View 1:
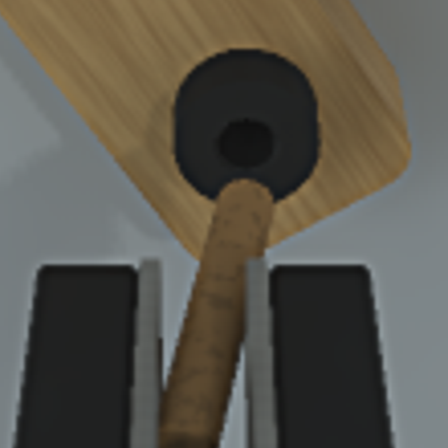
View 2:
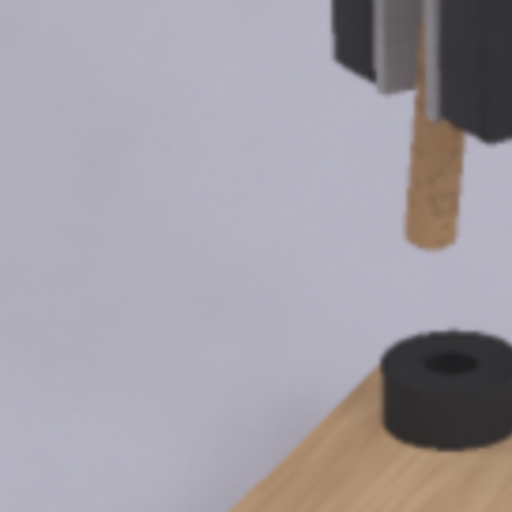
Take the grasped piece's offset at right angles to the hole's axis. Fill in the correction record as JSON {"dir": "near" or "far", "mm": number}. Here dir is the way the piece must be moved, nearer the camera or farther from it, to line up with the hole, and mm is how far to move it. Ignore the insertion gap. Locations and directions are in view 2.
{"dir": "far", "mm": 1.8}
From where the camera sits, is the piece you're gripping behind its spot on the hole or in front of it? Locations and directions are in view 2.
In front
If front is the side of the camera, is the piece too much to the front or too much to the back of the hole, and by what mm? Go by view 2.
Too much to the front, 1.8 mm.
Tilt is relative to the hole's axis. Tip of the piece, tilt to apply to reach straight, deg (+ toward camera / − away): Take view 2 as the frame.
7°
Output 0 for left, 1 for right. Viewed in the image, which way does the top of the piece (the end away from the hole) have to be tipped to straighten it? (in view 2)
0
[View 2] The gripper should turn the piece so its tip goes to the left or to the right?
So the tip goes to the right.
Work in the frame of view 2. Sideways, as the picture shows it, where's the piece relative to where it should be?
Too far left
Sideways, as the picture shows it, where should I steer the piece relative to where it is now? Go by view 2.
Further right
